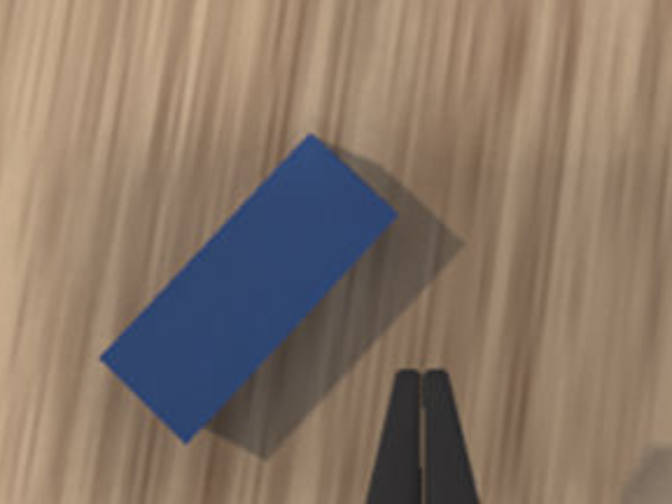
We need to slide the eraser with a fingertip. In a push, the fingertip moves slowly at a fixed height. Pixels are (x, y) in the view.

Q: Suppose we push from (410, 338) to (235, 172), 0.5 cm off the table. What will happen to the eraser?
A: It slides, and turns counterclockwise by about 50° (seen from above).
